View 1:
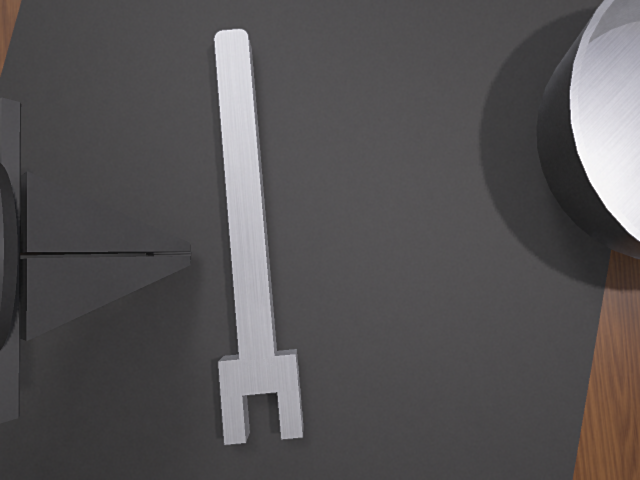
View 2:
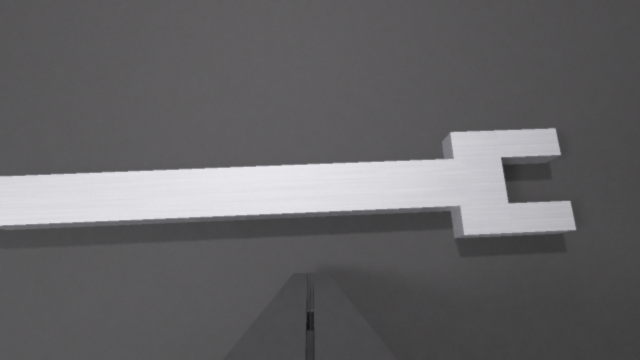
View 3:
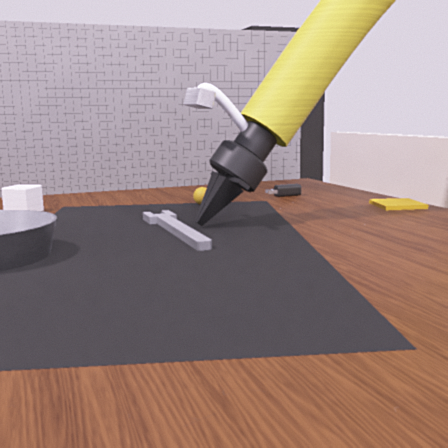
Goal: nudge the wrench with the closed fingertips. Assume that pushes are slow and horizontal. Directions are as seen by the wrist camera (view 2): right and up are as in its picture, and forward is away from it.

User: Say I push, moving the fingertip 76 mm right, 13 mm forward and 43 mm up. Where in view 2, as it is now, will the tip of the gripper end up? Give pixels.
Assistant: (504, 162)

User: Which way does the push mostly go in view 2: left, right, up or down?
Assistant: right

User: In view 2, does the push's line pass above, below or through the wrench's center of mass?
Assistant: Below it

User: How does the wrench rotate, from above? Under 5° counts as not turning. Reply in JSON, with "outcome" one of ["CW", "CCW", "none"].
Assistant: {"outcome": "CCW"}

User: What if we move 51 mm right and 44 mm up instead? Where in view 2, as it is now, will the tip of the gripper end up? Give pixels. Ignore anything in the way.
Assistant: (451, 158)
